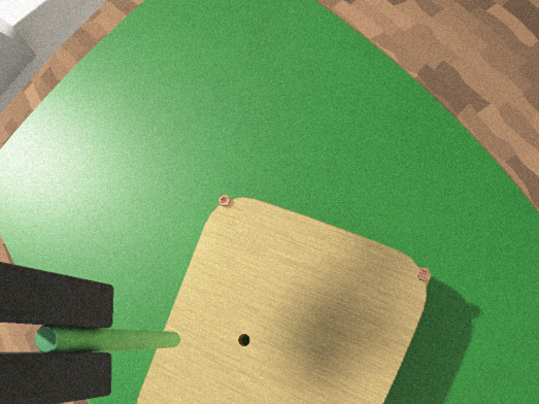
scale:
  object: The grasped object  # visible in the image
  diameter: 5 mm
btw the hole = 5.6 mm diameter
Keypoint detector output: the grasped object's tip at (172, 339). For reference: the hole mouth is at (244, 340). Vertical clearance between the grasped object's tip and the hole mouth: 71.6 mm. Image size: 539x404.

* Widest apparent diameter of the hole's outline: 13 px
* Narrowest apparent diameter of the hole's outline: 12 px
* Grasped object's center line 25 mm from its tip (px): (139, 339)
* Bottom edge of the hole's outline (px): (244, 346)
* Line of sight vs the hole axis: 18 degrees
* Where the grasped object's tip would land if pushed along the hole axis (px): (244, 340)
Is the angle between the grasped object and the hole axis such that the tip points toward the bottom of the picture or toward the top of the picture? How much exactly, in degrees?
0 degrees
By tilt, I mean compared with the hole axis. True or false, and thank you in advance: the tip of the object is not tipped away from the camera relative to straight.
False
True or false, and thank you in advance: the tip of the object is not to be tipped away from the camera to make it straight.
True
